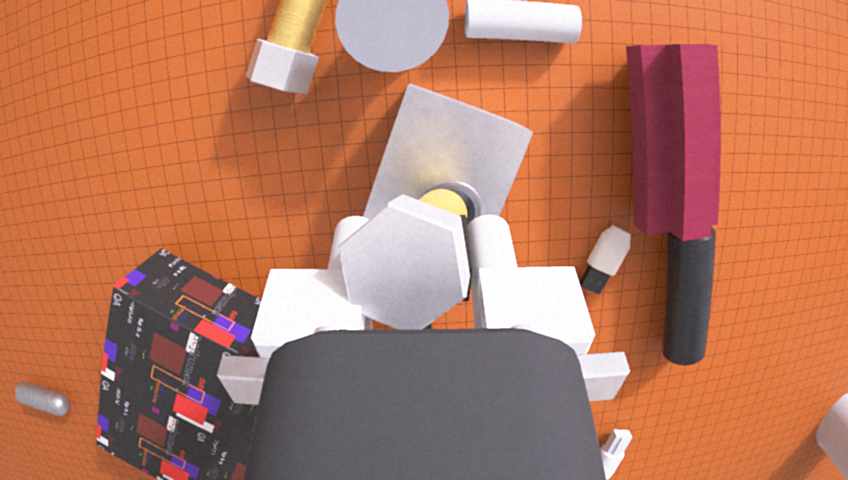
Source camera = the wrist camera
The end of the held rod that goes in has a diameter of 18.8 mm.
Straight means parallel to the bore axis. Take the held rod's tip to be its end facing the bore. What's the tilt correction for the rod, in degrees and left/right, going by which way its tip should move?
6.7° left
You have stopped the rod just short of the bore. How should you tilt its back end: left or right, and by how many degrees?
Right, 6.7°
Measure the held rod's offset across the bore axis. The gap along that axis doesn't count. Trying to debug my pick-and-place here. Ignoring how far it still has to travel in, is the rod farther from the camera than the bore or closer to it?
Closer
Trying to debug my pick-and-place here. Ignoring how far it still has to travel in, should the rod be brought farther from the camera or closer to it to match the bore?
Farther
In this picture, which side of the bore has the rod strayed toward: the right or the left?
It has strayed toward the left.
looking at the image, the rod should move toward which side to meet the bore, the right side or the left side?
the right side
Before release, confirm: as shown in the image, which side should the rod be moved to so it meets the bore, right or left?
Right
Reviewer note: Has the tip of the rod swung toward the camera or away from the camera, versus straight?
The tip has swung 9.8° away from the camera.
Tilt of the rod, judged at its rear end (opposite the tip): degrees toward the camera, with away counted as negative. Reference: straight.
9.8°
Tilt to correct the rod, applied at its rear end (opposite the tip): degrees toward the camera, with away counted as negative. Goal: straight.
-9.8°
